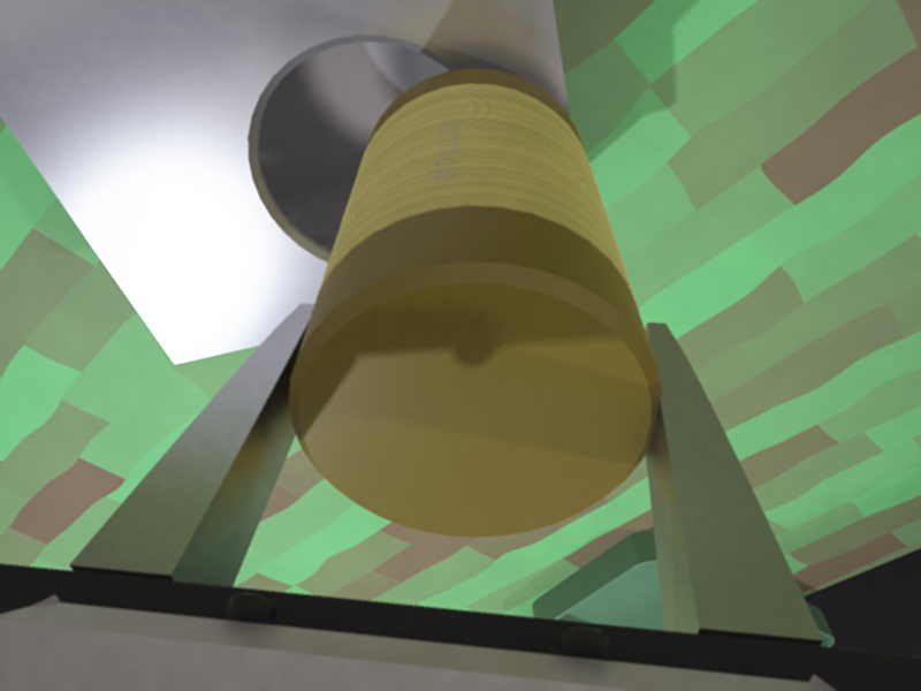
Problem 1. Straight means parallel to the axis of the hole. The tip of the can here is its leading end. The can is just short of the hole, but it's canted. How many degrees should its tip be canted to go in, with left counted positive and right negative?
+2°
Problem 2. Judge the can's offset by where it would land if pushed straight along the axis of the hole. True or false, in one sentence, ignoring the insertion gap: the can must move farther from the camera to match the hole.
False, it must not move farther from the camera.
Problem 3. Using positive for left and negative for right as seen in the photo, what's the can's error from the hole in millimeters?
-25.2 mm
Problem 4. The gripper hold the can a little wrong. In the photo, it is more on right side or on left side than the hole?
Right side
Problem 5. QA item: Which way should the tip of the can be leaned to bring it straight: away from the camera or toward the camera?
The tip should be leaned 2° toward the camera.
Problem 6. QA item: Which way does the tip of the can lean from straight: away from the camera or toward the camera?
The tip leans 2° away from the camera.
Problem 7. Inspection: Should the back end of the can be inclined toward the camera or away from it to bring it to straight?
The back end should be inclined 2° away from the camera.
